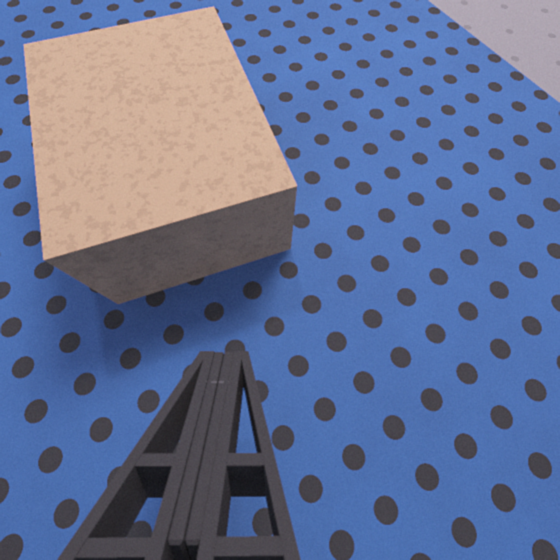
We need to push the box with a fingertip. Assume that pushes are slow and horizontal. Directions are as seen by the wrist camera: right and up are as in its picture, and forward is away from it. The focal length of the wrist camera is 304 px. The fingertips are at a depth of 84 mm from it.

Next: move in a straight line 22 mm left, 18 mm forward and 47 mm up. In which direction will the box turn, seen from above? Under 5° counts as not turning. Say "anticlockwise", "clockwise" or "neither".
neither
